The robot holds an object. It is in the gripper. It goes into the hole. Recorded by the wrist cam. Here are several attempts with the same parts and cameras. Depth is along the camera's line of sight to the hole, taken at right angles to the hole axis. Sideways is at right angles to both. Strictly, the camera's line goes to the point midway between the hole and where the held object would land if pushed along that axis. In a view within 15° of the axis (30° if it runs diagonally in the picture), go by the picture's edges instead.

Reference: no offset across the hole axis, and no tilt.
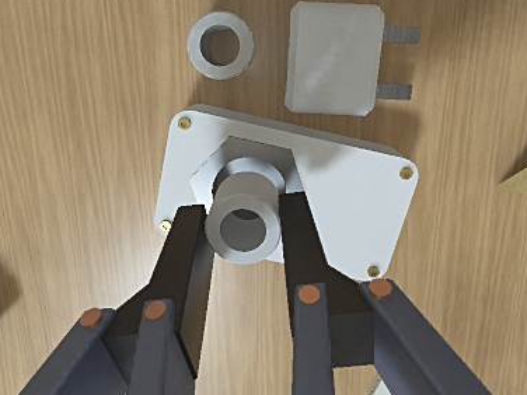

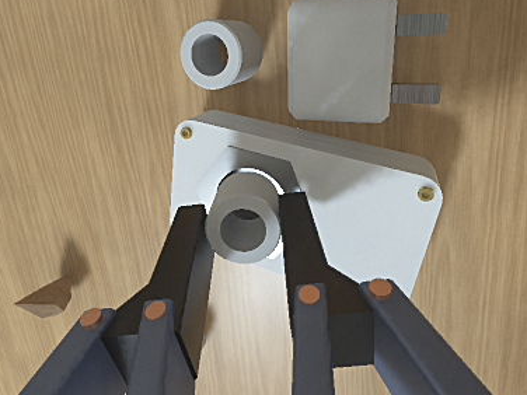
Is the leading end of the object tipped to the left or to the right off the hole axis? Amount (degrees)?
left, 12°
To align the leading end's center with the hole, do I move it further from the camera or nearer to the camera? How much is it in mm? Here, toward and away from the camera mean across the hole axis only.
further, 2.4 mm
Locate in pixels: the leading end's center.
(247, 202)
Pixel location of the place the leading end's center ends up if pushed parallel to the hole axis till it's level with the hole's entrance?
(251, 197)
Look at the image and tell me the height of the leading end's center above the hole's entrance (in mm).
3.9 mm

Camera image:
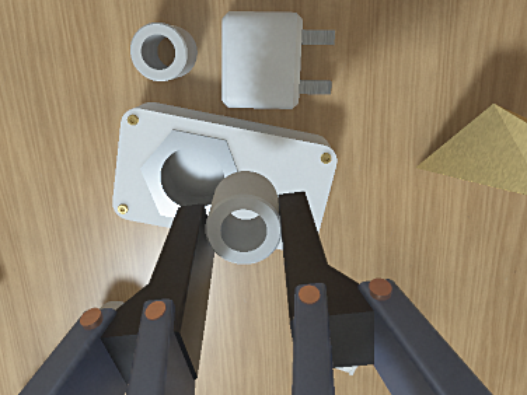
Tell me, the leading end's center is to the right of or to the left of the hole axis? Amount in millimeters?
right, 23.8 mm
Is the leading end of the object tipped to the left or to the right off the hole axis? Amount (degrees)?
left, 2°
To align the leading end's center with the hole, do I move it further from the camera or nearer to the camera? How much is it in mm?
further, 11.8 mm
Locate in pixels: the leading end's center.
(245, 201)
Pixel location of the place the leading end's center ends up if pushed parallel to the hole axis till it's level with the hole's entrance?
(249, 174)
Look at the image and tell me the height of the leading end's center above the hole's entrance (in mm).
30.3 mm

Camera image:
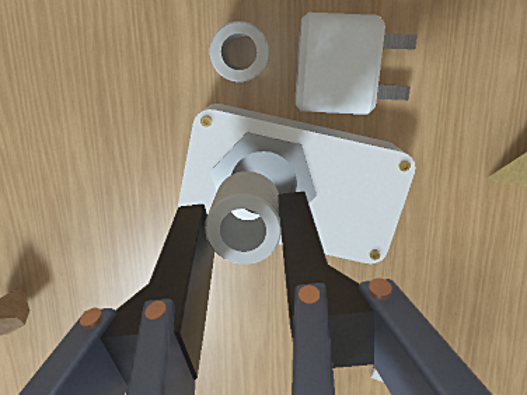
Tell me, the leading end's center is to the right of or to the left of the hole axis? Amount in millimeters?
left, 5.6 mm
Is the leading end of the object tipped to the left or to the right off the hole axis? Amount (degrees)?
0°
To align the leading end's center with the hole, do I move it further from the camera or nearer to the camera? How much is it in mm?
further, 1.4 mm
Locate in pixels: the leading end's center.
(247, 202)
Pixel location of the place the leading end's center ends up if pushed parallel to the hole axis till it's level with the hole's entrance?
(251, 179)
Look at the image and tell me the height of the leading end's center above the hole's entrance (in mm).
25.6 mm

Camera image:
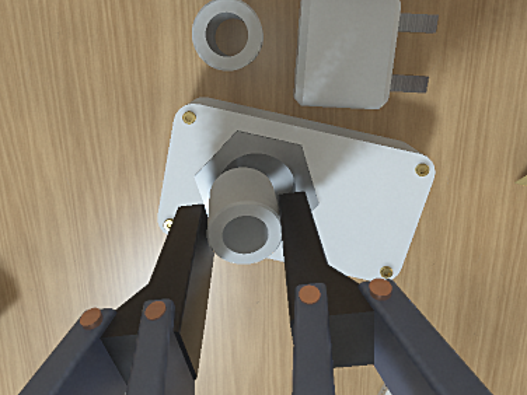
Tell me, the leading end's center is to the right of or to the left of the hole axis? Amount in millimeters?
left, 5.1 mm
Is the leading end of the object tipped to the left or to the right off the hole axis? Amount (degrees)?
left, 8°
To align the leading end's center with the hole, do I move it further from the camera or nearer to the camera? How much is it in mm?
nearer, 1.6 mm
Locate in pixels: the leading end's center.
(242, 196)
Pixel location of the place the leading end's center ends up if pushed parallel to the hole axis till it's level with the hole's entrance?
(242, 193)
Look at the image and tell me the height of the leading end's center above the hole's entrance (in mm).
3.4 mm

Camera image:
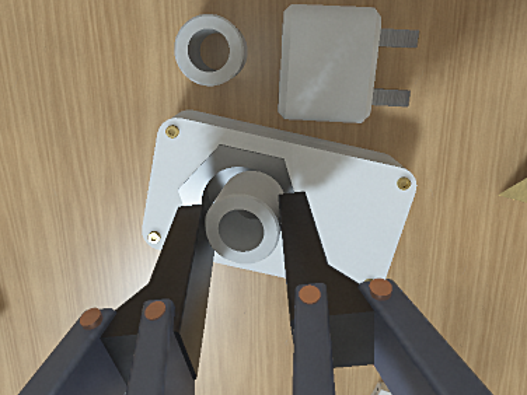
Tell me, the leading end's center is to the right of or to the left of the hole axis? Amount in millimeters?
right, 4.6 mm
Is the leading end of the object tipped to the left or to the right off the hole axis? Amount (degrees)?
right, 7°
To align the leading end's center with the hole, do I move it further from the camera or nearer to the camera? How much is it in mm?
further, 2.9 mm
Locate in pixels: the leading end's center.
(252, 201)
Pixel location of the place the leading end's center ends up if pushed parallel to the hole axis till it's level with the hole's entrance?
(253, 198)
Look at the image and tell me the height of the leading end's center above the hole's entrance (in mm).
2.5 mm

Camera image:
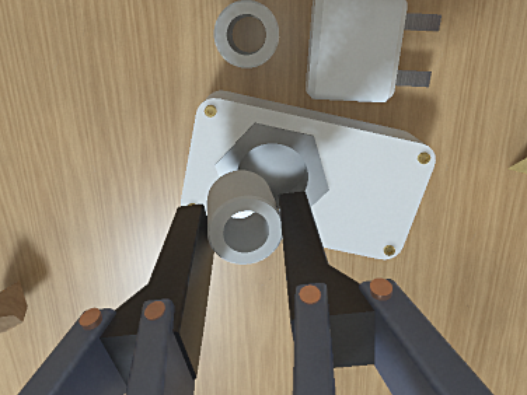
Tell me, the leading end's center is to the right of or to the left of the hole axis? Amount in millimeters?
left, 12.1 mm
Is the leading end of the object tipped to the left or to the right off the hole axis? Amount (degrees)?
left, 9°
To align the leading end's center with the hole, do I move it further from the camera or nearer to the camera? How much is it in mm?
nearer, 3.2 mm
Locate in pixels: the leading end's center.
(239, 200)
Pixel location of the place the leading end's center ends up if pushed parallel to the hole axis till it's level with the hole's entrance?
(242, 183)
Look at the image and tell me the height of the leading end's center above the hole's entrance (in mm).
16.6 mm
